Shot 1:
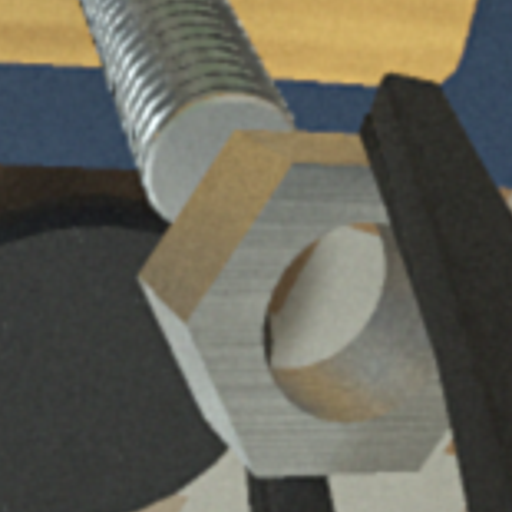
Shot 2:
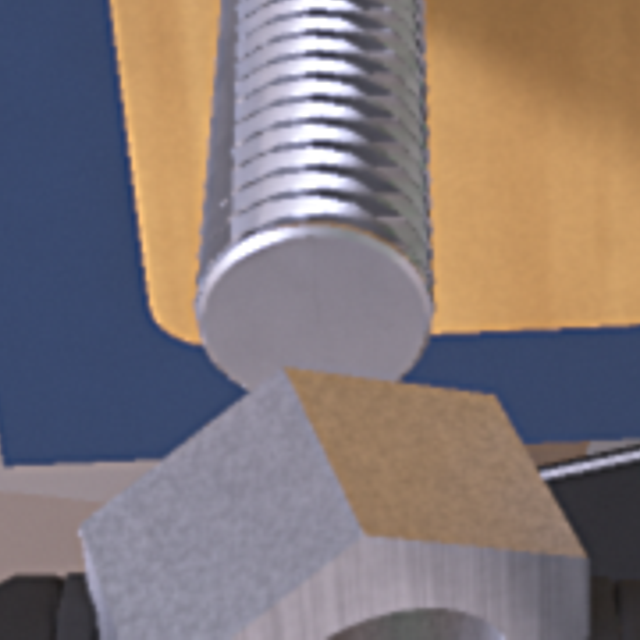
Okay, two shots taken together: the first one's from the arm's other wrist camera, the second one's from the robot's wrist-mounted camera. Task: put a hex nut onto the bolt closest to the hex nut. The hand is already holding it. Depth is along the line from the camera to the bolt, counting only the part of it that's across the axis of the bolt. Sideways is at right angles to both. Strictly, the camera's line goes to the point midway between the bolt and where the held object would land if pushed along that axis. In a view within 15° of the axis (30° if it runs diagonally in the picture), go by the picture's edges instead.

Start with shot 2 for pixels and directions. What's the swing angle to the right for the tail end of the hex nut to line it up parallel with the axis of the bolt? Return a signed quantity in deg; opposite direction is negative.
-20

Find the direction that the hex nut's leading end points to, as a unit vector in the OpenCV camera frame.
[-0.35, -0.48, 0.80]

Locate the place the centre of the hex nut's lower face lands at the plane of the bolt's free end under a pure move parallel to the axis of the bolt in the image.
[303, 358]

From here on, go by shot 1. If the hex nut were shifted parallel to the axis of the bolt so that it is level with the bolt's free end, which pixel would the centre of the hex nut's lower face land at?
[253, 177]

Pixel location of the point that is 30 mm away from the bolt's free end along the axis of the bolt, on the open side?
[311, 370]

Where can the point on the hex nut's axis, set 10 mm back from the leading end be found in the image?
[342, 311]

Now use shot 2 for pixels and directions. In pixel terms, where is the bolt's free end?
[314, 322]

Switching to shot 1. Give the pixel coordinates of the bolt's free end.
[225, 167]

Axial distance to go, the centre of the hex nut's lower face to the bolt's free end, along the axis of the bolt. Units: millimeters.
16.0 mm

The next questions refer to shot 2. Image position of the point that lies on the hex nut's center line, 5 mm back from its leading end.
[326, 604]

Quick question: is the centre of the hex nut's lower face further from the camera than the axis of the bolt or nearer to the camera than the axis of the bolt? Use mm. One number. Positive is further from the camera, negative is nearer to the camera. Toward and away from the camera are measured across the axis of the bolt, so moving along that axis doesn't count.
3.1

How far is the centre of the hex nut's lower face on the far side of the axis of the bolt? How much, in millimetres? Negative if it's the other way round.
3.1

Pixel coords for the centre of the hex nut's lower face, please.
[298, 542]

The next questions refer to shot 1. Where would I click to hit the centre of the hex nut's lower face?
[298, 276]

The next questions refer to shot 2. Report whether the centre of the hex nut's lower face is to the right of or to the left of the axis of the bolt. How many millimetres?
0.7 mm left

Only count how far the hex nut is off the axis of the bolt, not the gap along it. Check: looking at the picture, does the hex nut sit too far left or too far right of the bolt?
Too far left

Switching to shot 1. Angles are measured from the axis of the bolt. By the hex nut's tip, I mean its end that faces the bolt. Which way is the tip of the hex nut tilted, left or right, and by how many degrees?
Left, 13 degrees

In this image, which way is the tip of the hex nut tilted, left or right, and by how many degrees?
Left, 13 degrees
